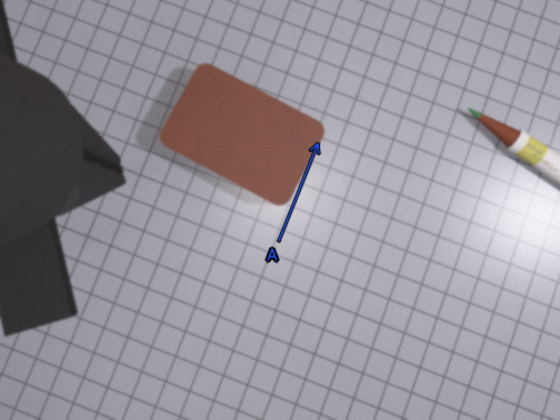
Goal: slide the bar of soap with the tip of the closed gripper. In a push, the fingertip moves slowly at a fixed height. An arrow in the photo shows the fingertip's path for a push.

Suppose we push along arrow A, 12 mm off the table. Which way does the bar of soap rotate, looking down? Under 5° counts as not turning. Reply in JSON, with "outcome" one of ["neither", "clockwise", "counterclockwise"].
{"outcome": "counterclockwise"}
